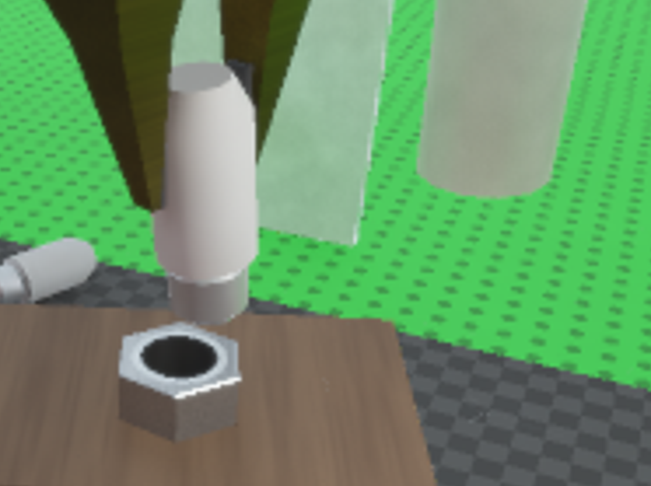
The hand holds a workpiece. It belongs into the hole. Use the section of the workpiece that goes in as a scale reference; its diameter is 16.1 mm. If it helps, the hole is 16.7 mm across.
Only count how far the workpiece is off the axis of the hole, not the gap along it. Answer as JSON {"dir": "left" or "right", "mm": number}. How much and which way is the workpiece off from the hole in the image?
{"dir": "right", "mm": 5.8}
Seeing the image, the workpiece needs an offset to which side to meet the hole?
The left
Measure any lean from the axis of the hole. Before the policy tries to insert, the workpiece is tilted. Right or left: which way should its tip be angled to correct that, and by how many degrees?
Left, 5.8 degrees
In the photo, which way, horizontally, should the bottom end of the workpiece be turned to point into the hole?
Left
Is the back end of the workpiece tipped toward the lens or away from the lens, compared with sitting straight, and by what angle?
Toward the lens, 4.0°
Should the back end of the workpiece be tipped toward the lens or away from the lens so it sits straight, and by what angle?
Away from the lens, 4.0°
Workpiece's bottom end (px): [209, 309]
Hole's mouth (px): [179, 356]
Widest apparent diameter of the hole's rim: 78 px
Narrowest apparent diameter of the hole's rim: 43 px
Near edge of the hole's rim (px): [177, 378]
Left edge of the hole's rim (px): [140, 354]
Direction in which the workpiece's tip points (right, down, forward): [0.10, 0.77, 0.64]
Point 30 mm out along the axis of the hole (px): [185, 229]
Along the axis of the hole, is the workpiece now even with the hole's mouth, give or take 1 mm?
No
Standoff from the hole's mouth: 12.9 mm
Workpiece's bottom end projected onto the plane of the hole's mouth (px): [206, 362]
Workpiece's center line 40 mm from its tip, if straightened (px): [221, 120]
